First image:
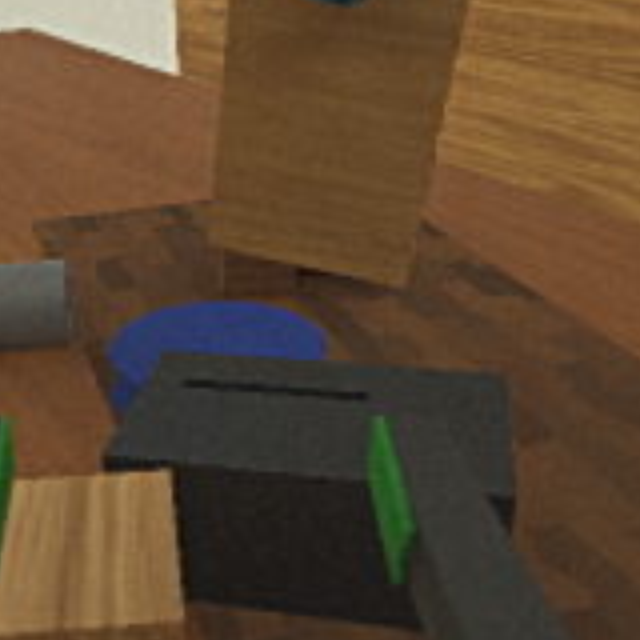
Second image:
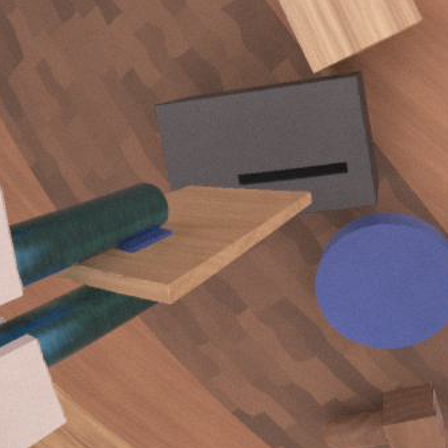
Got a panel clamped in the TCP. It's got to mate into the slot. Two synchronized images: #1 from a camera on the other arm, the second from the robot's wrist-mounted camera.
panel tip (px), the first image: (306, 263)
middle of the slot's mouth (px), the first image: (272, 388)
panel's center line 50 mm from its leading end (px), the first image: (335, 68)
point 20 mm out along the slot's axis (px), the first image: (272, 323)
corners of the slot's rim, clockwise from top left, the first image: (183, 377), (368, 392), (366, 400), (179, 385)
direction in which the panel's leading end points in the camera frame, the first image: [-0.05, 0.82, 0.57]
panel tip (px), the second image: (248, 194)
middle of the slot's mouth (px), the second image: (291, 174)
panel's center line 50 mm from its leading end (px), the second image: (180, 226)
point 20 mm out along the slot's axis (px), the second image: (282, 186)
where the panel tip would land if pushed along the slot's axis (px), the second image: (271, 170)
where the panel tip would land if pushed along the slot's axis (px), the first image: (303, 396)
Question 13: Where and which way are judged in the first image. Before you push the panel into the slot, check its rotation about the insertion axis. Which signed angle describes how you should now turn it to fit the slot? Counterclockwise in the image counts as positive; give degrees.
+7°
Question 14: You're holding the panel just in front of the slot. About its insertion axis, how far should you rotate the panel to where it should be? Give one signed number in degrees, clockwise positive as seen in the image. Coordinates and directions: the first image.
-7°
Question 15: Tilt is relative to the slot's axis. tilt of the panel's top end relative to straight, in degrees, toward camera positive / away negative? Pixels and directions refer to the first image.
+7°
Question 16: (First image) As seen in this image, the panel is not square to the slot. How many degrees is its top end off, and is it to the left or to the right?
6 degrees, to the right
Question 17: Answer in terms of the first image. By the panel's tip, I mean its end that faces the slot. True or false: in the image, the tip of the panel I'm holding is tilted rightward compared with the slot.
False
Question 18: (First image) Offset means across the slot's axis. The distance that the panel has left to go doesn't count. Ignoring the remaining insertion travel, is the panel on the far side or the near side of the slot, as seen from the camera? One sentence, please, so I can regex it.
It is on the near side.
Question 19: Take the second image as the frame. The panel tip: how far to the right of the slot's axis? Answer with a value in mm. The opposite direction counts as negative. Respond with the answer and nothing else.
-9.5
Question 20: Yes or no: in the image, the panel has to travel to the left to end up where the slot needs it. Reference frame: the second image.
No
